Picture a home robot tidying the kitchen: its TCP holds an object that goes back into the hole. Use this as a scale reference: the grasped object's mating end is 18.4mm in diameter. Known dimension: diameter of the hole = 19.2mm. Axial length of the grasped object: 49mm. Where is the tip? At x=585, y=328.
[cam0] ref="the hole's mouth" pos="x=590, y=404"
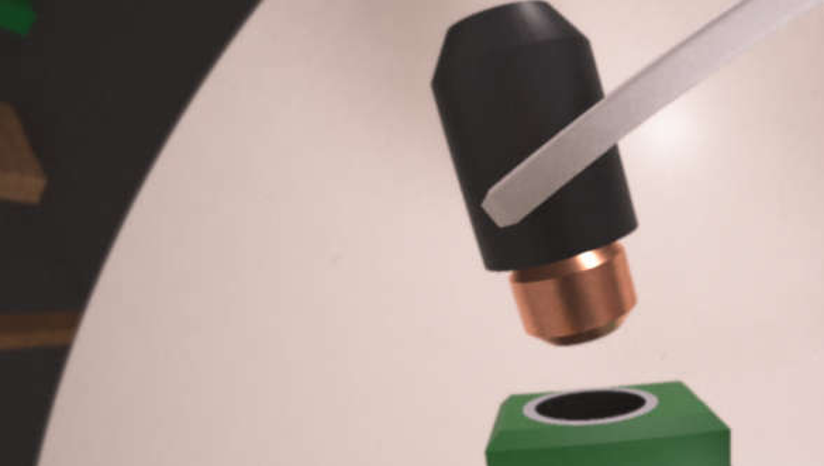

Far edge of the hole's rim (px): x=589, y=390
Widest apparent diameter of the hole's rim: 112 px
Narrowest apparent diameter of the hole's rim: 30 px
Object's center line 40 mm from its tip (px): x=514, y=77

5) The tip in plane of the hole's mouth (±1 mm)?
No
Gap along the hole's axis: 14 mm
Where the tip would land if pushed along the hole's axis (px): x=591, y=413
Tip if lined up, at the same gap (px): x=584, y=324

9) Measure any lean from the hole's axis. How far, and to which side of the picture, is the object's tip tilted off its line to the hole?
11° to the right

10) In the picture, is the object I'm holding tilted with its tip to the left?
No

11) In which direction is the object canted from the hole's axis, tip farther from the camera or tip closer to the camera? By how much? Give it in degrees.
Farther, 11°

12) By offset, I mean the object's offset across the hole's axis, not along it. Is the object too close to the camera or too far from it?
Too close

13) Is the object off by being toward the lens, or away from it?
Toward the lens, 5 mm.
